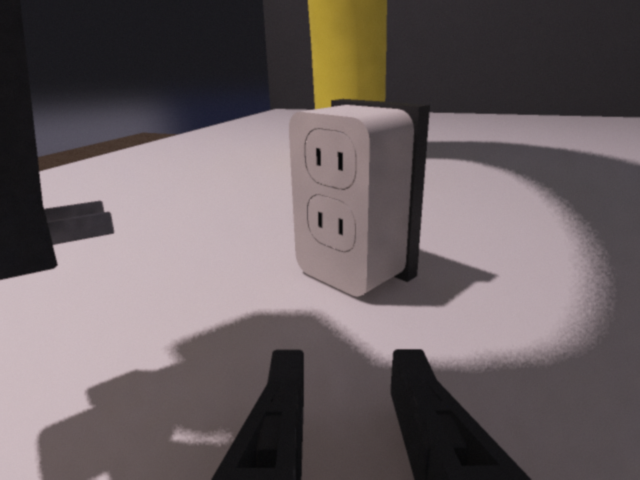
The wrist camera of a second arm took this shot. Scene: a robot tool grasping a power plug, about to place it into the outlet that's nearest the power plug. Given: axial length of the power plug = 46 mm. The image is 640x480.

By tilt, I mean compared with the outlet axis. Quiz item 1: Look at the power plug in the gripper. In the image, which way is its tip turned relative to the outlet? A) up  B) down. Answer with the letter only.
B
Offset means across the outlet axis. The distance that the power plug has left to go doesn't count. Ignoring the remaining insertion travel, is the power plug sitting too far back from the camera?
Yes.
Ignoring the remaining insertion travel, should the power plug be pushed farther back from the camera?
No.
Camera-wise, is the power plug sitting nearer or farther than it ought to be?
farther
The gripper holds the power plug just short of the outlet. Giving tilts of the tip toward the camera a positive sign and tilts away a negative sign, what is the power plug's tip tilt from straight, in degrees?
+8.6°
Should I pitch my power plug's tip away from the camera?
Yes.
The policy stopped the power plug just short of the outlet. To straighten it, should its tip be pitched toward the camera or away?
Its tip should be pitched away from the camera.
